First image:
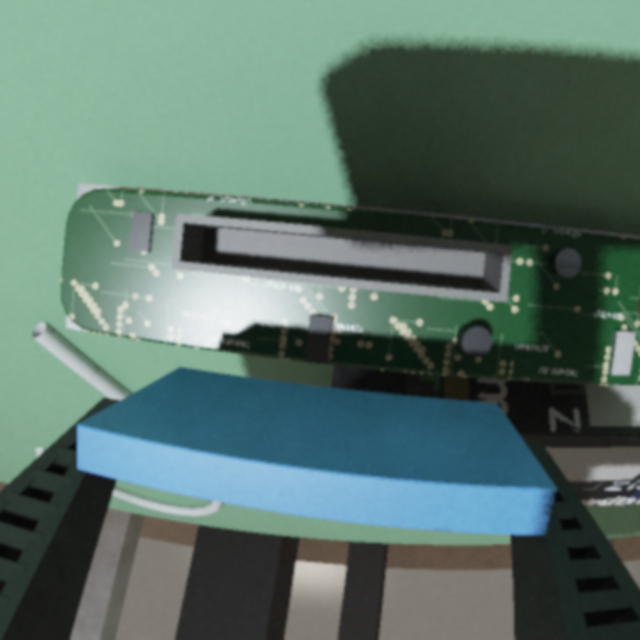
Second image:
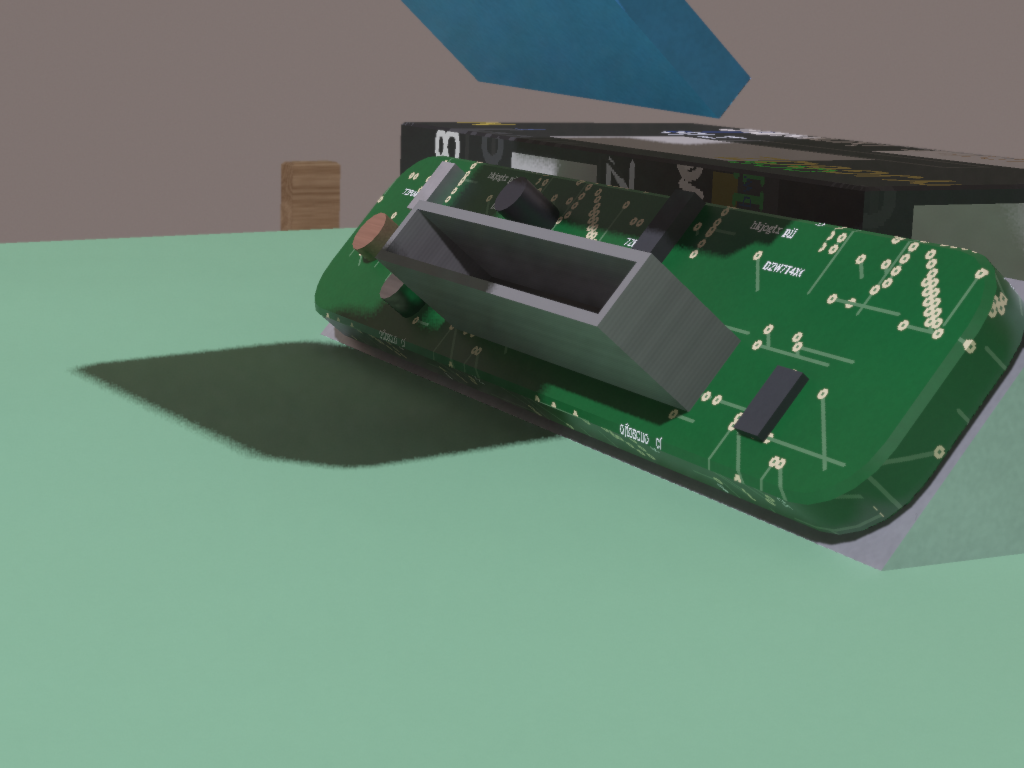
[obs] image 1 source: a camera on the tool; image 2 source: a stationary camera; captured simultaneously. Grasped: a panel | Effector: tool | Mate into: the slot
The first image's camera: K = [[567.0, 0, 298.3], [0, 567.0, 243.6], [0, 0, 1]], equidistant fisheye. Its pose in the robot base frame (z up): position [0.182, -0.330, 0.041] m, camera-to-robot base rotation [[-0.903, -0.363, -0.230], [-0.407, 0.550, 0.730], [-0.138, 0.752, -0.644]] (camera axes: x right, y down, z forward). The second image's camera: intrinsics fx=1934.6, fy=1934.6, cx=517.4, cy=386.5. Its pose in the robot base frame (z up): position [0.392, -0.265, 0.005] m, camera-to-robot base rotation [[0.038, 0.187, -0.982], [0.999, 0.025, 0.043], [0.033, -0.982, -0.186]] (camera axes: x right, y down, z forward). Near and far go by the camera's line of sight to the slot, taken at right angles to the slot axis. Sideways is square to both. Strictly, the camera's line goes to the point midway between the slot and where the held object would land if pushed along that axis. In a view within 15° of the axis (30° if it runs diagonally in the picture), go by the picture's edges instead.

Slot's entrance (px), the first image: (340, 257)
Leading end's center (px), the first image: (333, 404)
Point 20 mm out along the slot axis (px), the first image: (336, 258)
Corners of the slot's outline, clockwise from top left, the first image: (183, 222), (504, 252), (500, 293), (179, 261)
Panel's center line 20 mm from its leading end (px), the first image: (321, 441)
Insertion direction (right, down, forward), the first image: [0.10, 0.02, 0.99]
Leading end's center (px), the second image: (602, 80)
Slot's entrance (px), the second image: (497, 255)
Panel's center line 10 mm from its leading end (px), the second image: (553, 27)
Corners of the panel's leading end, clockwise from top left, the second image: (506, 48), (751, 78), (719, 119), (479, 82)
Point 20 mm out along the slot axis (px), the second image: (386, 153)
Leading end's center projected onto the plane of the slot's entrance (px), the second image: (614, 93)
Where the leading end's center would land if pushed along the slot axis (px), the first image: (334, 401)
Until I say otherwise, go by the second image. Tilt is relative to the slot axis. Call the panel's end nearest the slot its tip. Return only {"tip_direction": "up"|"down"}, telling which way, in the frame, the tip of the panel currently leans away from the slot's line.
{"tip_direction": "down"}
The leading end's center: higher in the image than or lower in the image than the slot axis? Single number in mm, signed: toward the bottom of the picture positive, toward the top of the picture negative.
-25
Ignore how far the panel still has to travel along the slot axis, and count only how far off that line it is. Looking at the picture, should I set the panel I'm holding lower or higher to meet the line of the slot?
lower
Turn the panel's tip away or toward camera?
toward
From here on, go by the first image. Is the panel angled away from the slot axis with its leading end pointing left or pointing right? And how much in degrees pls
2.7° right
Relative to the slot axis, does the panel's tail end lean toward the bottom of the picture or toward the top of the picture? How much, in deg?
0.8° down
